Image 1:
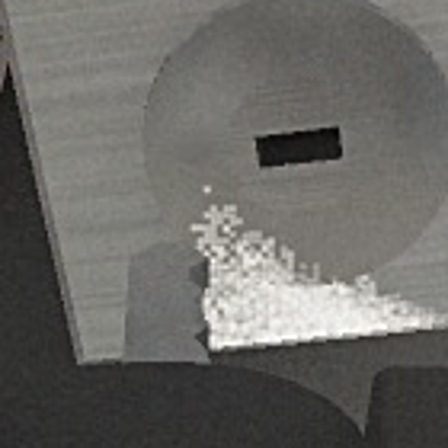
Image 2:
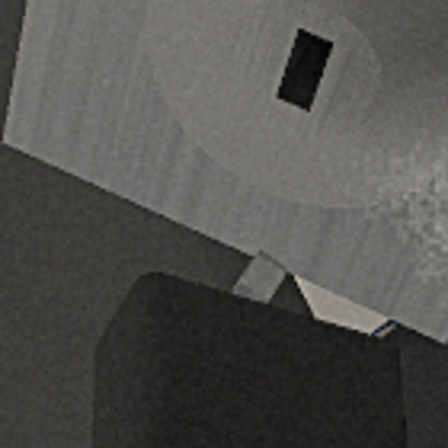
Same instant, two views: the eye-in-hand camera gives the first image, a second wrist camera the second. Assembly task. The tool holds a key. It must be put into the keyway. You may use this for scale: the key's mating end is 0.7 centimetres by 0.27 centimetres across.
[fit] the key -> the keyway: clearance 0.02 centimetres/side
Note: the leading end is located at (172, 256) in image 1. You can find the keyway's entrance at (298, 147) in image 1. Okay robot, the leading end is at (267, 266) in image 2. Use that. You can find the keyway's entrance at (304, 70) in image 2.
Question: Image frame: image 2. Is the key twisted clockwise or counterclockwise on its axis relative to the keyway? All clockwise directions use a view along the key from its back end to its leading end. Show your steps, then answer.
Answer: Across its leading end, its midline runs from (253, 257) to (281, 275)
Matched to the keyway, that would run from (252, 259) to (282, 272)
So it's rolled about 11° clockwise
Answer: Clockwise
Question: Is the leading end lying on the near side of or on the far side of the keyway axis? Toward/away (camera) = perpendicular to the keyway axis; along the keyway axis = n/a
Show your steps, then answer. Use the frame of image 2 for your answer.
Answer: Image 2: leading end at (267, 266), keyway at (304, 70)
Image 1: leading end at (172, 256), keyway at (298, 147)
Let g be the gap along the axis, d the offset away from image 2's camera, and s the offset to the right in image 2
s ≈ 5.2 mm
In image 2 it looks 14.6 mm out along the axis: 0.64 g + 0.77 d - 0.02 s = 14.6
In image 1 it looks -9.9 mm across the axis (right is positive): -1.0 d + 0.07 s = -9.9
Solving: g = 10.6 mm, d = 10.3 mm
Answer: Far side
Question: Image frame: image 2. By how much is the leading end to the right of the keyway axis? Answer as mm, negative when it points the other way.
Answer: +5.2
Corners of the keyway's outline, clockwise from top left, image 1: (254, 136), (339, 125), (343, 158), (259, 168)
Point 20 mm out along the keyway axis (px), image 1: (291, 250)
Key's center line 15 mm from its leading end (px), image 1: (170, 342)
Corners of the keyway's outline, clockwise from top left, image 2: (298, 27), (334, 42), (309, 112), (275, 96)
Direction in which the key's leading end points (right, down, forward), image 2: [0.37, -0.65, 0.66]
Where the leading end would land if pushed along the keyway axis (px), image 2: (311, 186)
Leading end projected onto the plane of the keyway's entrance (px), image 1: (182, 202)
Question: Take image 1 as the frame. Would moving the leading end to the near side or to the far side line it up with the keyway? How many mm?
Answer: 6.7 mm to the near side
